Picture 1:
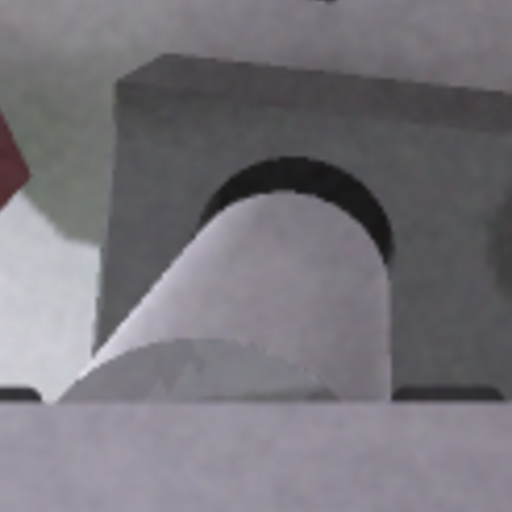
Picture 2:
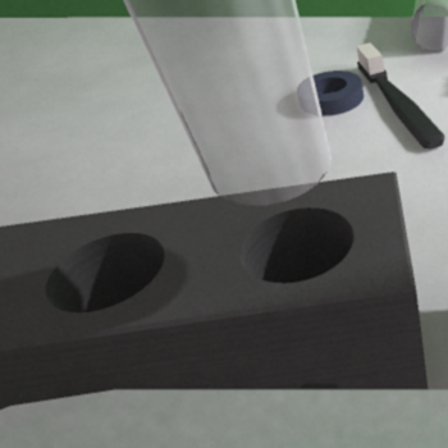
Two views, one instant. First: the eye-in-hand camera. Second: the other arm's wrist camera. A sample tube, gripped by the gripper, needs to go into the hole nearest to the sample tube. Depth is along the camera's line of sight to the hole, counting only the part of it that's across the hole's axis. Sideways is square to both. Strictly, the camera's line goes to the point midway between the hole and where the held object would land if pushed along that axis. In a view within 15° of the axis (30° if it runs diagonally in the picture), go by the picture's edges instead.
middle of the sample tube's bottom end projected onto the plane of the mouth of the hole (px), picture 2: [296, 242]
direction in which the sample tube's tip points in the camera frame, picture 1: [0.12, -0.18, 0.98]
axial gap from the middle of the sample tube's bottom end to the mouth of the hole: 22 mm
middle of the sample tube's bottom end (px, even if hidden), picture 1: [283, 294]
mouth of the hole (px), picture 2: [297, 242]
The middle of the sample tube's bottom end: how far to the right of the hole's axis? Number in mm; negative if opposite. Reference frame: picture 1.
0
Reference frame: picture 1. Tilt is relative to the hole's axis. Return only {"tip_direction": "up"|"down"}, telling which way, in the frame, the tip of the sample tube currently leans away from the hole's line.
{"tip_direction": "down"}
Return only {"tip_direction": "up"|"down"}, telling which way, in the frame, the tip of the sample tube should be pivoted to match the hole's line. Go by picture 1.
{"tip_direction": "up"}
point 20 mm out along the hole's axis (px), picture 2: [275, 178]
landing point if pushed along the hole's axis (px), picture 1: [294, 258]
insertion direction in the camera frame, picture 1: [0.11, -0.23, 0.97]
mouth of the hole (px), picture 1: [293, 256]
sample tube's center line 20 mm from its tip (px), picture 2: [243, 86]
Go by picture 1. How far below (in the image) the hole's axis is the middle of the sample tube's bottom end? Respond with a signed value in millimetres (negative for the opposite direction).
0
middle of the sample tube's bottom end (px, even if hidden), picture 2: [272, 169]
